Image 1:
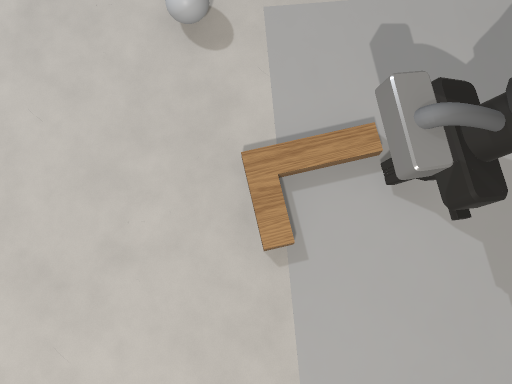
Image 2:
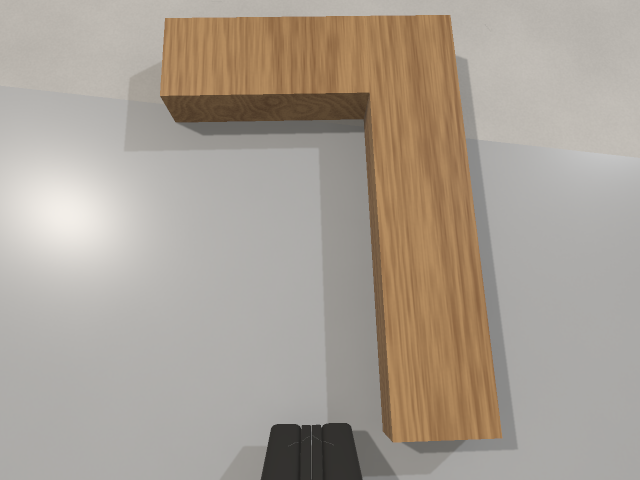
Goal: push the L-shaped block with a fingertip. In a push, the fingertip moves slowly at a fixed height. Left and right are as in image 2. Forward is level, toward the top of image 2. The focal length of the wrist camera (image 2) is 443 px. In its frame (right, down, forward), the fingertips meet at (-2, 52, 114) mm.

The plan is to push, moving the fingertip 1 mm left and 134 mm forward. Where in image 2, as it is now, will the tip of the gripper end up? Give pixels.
(309, 7)

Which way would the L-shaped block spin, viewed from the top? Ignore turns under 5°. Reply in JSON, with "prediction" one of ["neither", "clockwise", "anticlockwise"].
{"prediction": "clockwise"}

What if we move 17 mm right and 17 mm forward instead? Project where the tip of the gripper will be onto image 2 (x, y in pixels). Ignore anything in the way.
(373, 376)

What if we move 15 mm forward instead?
(311, 383)
